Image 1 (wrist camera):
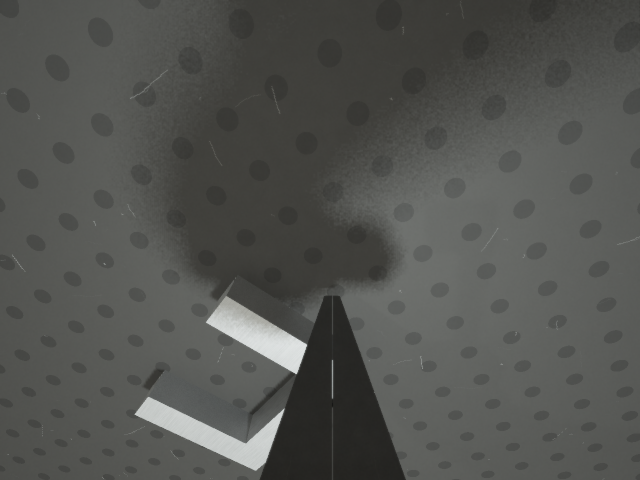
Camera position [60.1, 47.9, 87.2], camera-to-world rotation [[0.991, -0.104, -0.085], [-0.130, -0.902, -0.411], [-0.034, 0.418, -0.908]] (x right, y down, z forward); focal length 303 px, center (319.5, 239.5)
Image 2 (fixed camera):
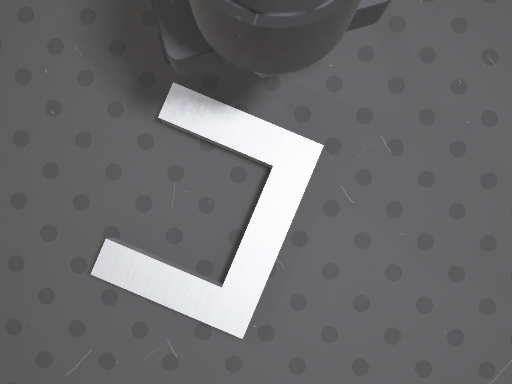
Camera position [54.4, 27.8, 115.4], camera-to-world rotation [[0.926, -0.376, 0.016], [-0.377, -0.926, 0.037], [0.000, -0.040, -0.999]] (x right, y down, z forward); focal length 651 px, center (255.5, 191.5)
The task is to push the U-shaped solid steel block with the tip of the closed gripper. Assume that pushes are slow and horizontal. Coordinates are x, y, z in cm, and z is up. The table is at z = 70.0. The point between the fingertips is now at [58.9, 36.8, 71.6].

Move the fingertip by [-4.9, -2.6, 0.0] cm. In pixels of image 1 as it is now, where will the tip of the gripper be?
[264, 338]

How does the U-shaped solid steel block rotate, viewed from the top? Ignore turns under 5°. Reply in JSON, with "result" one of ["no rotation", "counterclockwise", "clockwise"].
{"result": "counterclockwise"}
